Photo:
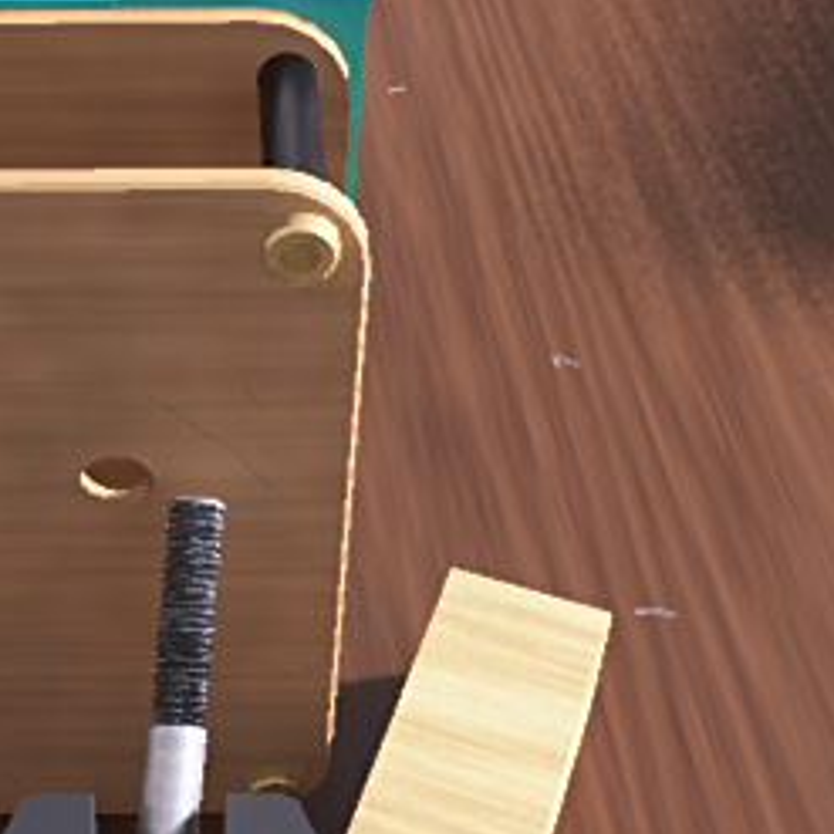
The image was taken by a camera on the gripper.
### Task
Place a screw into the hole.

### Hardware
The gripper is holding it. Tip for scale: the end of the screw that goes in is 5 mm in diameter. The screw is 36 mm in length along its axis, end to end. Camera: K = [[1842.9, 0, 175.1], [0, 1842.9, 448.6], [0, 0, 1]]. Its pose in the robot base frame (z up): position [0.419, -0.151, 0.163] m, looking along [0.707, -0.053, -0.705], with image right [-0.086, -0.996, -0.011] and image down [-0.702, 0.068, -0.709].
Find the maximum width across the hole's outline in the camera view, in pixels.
72 px
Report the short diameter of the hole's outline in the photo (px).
50 px
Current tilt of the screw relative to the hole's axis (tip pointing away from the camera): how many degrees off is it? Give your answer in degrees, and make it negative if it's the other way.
-33
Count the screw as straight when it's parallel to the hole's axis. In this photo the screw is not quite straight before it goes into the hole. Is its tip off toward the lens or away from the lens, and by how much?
Toward the lens, 33°
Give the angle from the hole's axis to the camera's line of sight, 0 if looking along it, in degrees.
46 degrees
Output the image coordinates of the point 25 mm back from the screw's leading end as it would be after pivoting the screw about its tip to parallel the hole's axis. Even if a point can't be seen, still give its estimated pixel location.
(200, 748)
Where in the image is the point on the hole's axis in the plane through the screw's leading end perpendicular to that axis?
(116, 511)
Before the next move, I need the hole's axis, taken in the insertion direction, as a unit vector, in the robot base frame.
[1.00, -0.09, 0.00]
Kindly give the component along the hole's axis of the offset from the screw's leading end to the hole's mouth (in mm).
3.4 mm
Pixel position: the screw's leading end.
(197, 502)
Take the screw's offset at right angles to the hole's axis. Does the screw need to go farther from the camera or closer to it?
Farther from the camera, by 1.1 mm.
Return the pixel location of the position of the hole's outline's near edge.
(116, 456)
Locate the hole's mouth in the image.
(117, 482)
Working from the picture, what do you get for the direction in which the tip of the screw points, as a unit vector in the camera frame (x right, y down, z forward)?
[0.09, -0.97, 0.20]
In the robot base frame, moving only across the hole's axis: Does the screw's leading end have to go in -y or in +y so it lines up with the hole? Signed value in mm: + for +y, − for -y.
6.8
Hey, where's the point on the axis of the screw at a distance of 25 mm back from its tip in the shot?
(169, 806)
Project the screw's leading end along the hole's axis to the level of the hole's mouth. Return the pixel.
(197, 473)
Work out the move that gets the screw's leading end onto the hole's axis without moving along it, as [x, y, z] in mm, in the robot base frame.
[0.6, 6.8, -1.0]
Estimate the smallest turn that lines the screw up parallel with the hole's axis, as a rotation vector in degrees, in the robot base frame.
[3, 33, 6]
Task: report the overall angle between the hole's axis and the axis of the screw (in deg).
34 degrees
